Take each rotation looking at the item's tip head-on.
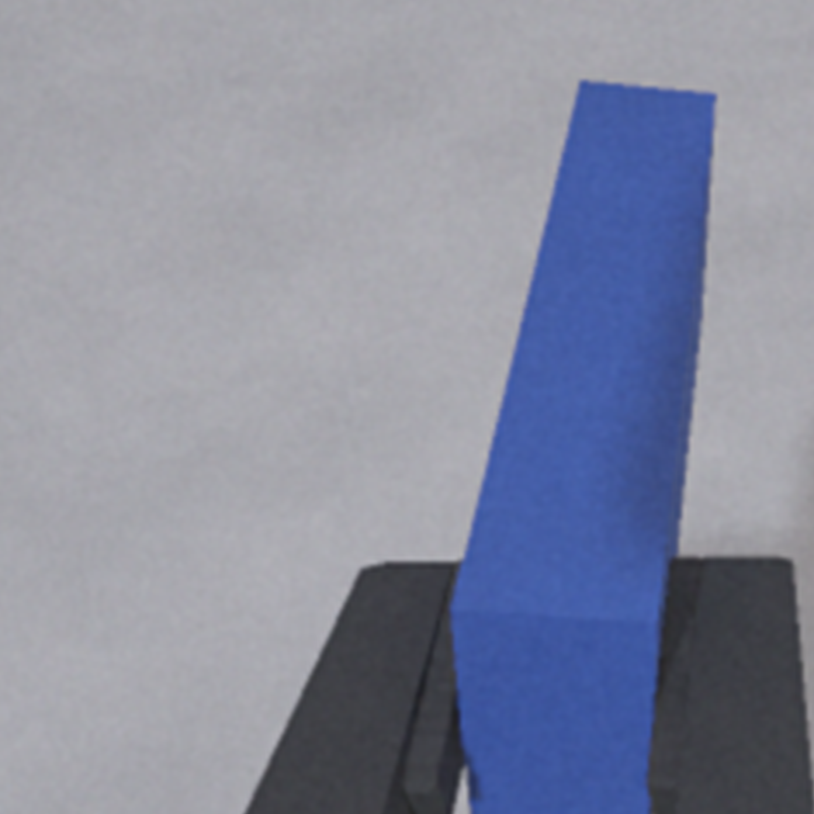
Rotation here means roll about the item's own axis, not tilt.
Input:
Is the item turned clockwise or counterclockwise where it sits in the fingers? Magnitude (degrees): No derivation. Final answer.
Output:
Counterclockwise, 8°
